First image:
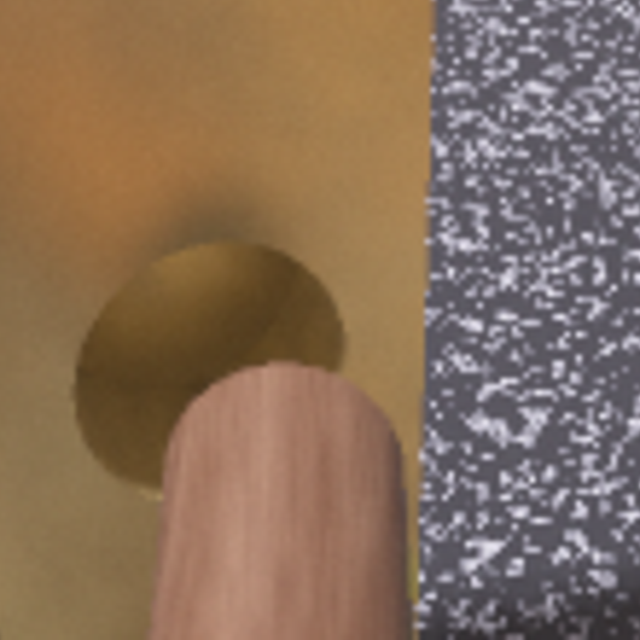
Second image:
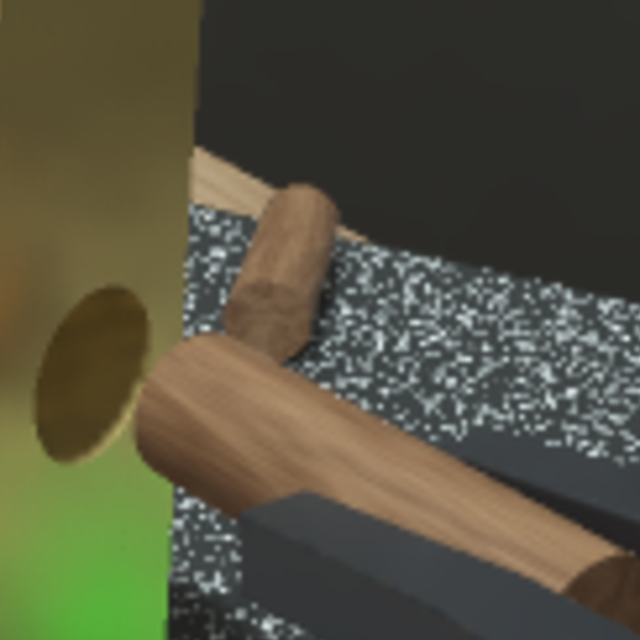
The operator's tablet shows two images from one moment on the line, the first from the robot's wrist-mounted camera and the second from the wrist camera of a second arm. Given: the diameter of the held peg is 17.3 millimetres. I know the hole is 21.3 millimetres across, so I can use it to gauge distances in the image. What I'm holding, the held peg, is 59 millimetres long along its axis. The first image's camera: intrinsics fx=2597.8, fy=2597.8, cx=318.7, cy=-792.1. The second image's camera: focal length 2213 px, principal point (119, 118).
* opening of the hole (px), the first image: (211, 373)
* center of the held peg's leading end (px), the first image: (284, 474)
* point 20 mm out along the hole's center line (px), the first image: (275, 539)
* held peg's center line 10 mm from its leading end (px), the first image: (282, 567)
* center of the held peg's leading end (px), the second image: (195, 405)
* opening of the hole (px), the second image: (94, 375)
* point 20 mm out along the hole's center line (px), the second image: (237, 428)
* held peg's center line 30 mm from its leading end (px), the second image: (379, 514)
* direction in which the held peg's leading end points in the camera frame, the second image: [-0.60, -0.27, 0.75]
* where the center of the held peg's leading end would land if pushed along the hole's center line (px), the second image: (108, 373)
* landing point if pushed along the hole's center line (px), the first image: (244, 375)
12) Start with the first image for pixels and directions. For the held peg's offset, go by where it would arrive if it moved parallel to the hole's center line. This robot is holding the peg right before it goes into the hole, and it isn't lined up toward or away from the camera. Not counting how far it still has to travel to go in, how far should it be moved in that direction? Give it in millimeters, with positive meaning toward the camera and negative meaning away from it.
+1 mm
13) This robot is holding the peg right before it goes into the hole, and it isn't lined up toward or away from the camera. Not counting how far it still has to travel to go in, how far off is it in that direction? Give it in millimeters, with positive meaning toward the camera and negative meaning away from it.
-1 mm
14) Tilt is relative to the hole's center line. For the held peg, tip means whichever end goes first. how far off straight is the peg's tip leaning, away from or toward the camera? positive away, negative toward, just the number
+5°
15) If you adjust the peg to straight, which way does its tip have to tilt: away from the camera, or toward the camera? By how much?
Toward the camera, 5 degrees
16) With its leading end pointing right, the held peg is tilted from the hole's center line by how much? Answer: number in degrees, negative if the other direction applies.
+14
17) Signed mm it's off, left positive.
-2 mm
